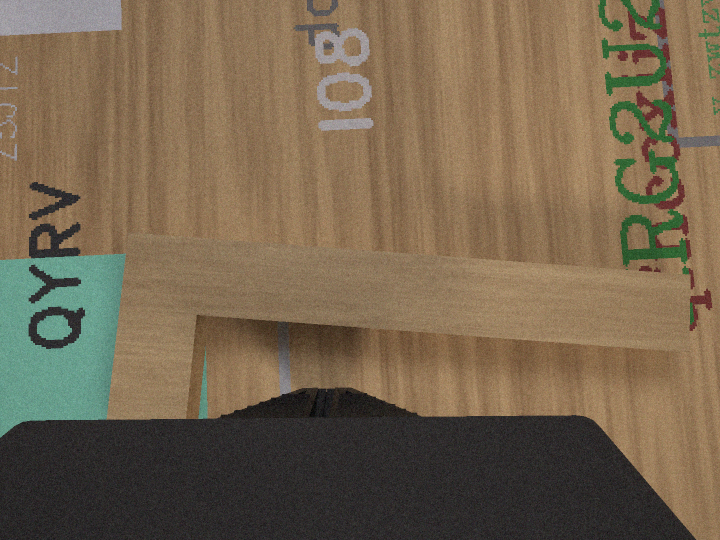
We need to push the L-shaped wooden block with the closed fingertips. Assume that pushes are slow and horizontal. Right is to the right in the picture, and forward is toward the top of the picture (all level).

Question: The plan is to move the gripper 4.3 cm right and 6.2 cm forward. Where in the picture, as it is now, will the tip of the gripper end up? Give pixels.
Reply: [467, 194]

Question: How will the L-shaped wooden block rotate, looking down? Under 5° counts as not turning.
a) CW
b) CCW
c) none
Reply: b
